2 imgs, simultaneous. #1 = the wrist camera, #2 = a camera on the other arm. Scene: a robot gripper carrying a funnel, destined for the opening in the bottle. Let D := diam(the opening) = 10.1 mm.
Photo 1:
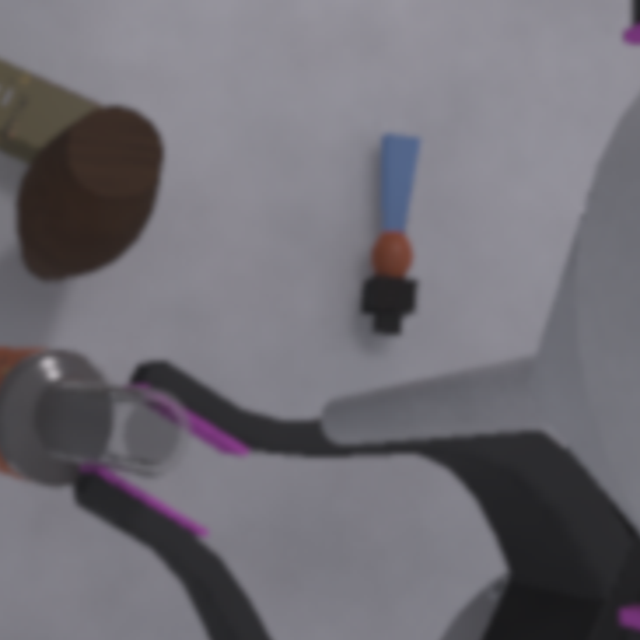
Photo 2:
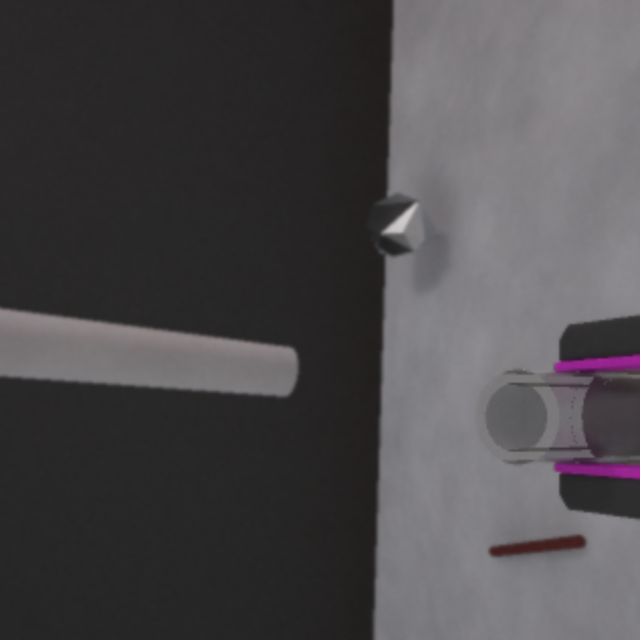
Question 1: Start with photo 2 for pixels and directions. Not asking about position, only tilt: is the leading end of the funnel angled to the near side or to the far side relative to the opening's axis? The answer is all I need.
Near side

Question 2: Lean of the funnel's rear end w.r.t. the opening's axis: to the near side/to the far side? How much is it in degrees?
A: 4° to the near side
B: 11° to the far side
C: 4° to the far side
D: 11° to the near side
B

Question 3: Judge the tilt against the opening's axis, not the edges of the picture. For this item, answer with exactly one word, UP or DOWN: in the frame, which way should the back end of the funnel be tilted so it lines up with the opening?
DOWN

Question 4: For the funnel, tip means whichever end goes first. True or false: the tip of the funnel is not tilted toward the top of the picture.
True
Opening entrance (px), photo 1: x=152, y=433
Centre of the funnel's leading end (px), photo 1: x=342, y=420
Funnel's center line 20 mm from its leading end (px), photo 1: x=448, y=405
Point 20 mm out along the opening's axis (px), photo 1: x=229, y=445
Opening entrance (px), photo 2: x=515, y=417
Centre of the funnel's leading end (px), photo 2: x=287, y=372
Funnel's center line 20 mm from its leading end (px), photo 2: x=128, y=355
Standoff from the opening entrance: 39.9 mm
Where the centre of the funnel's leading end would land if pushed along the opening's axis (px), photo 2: x=513, y=379
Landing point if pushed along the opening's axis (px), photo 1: x=166, y=401
